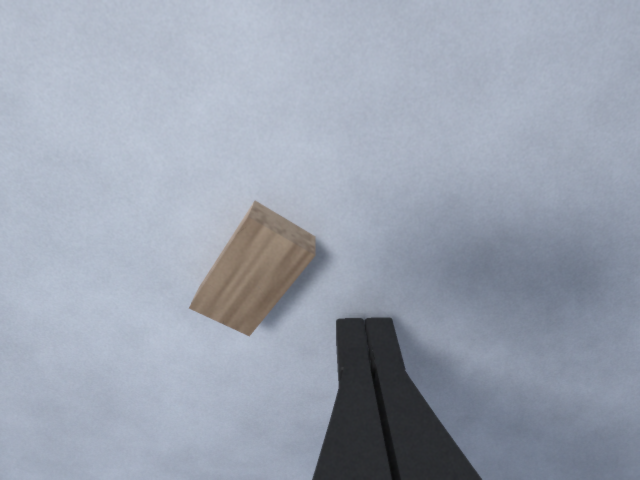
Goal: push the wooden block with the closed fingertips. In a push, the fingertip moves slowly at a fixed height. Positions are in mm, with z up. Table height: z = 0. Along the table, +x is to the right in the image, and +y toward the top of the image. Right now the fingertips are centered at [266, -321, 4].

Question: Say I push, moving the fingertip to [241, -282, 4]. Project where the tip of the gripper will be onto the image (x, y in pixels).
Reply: [286, 229]

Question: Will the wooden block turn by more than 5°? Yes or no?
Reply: Yes
